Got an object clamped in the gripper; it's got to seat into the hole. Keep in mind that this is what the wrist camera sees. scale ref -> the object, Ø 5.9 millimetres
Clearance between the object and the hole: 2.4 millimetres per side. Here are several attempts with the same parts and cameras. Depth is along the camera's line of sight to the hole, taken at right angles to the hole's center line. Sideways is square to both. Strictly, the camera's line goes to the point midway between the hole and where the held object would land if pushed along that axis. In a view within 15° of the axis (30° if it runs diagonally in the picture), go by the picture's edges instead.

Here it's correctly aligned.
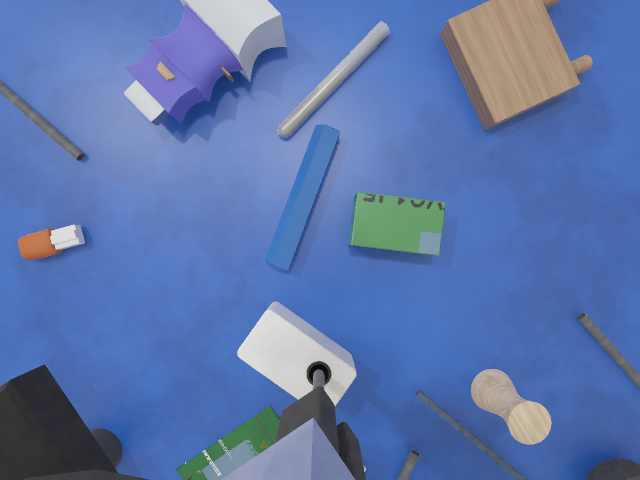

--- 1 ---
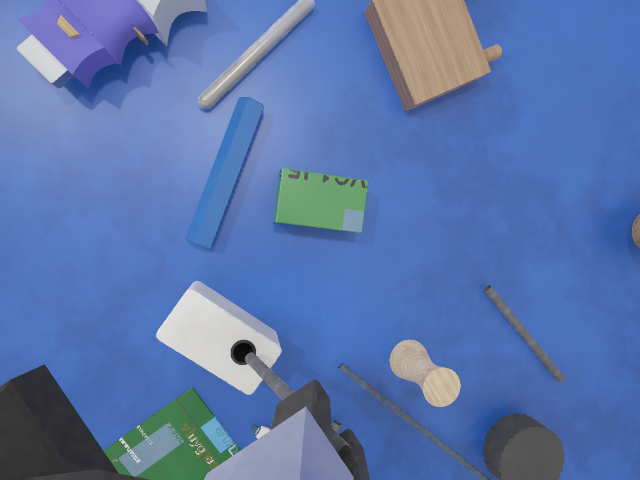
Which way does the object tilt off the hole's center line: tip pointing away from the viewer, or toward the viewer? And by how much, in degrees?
6 degrees toward

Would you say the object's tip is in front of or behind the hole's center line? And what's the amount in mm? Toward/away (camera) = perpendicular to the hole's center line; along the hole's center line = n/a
0.3 mm behind

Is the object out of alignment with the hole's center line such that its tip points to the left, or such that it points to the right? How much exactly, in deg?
20 degrees left

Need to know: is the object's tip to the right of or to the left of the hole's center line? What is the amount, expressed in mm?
3.6 mm right
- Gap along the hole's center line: 9.0 mm

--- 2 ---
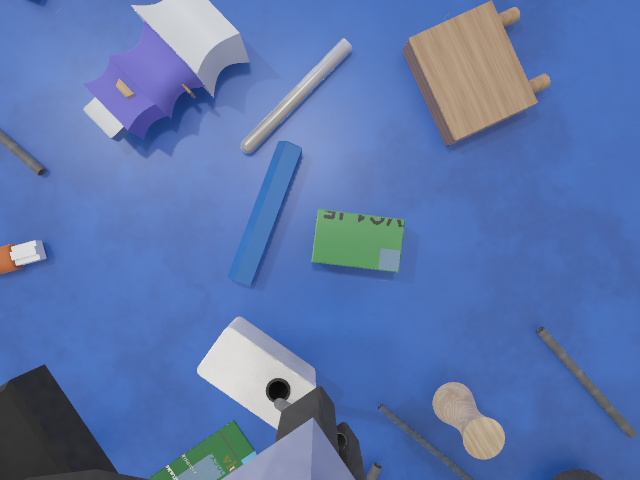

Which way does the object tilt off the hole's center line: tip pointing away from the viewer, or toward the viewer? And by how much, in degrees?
16 degrees away

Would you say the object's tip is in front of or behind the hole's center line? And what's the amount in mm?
3.6 mm behind

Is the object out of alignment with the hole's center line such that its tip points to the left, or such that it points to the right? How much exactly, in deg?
14 degrees left

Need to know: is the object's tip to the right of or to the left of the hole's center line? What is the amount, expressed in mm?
2.1 mm right
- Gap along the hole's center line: 7.9 mm

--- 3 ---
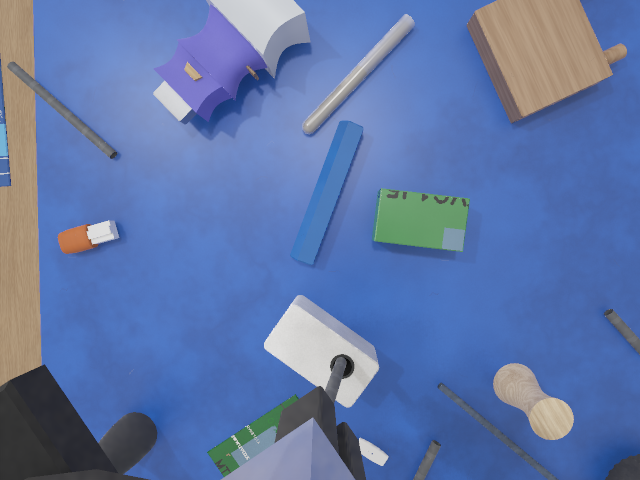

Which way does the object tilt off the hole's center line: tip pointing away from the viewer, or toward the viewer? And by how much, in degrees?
4 degrees toward

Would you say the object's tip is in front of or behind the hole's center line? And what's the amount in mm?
5.6 mm in front

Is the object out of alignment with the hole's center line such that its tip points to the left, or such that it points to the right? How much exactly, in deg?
7 degrees right

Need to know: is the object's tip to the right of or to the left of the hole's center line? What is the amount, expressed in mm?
0.7 mm left
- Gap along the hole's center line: 9.5 mm

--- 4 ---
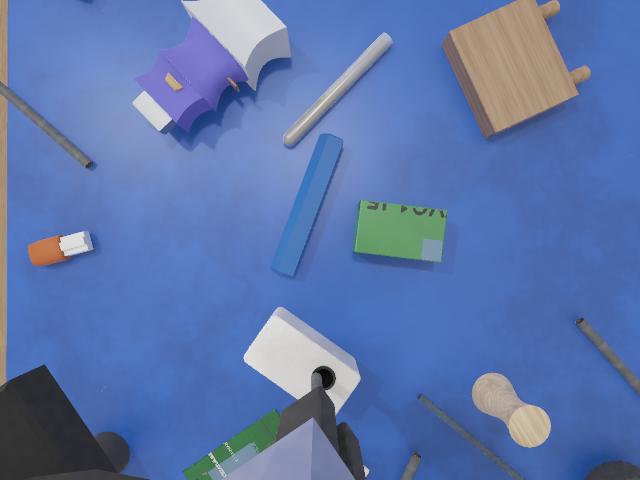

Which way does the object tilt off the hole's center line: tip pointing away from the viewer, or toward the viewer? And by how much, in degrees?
1 degree away

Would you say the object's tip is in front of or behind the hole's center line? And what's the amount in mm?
2.3 mm in front

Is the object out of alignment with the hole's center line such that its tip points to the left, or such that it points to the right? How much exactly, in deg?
1 degree left

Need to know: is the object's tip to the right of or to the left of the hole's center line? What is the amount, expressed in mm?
4.0 mm left
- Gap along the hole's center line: 6.4 mm

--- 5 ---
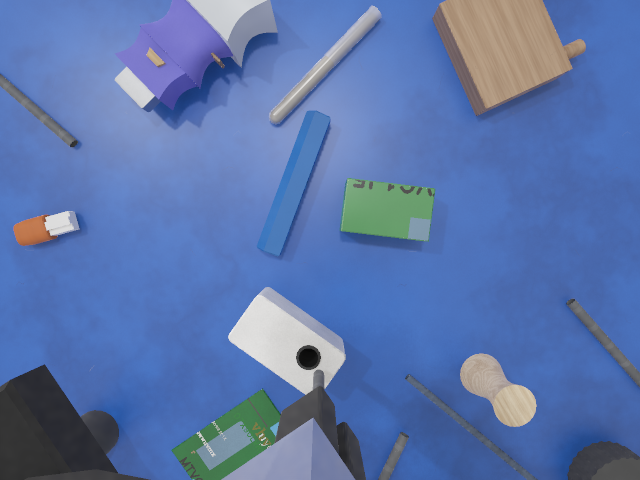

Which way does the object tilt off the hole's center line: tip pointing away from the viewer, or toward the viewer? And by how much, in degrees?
2 degrees away

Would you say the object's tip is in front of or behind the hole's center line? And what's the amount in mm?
7.1 mm behind

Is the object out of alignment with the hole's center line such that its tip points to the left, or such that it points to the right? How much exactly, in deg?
0 degrees

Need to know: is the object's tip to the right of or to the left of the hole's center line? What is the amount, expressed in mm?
6.3 mm right
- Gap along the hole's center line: 5.4 mm

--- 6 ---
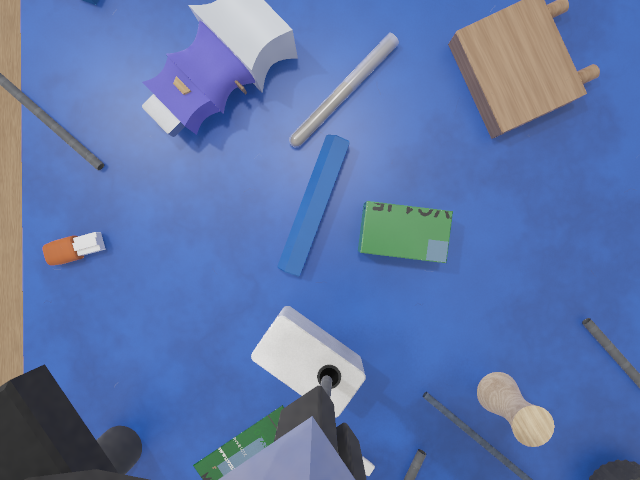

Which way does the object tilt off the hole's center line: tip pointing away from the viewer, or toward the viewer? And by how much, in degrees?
3 degrees away

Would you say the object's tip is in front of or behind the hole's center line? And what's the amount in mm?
1.6 mm in front

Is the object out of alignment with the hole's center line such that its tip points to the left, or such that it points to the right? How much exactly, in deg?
2 degrees right

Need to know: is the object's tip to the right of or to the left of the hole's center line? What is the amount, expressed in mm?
1.3 mm left
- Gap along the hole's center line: 11.0 mm

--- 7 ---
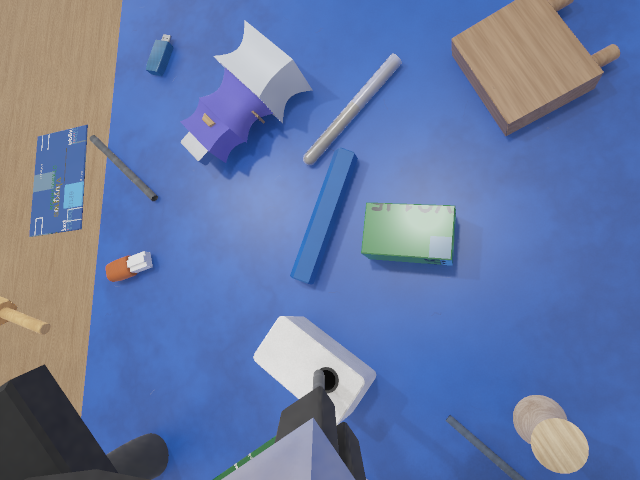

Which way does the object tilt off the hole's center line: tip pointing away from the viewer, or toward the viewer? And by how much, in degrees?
13 degrees away

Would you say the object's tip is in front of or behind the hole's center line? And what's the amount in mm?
2.2 mm behind

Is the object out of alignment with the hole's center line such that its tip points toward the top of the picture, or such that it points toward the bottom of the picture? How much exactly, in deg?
17 degrees up

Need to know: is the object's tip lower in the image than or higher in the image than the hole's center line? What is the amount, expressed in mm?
4.0 mm higher
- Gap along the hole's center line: 1.8 mm
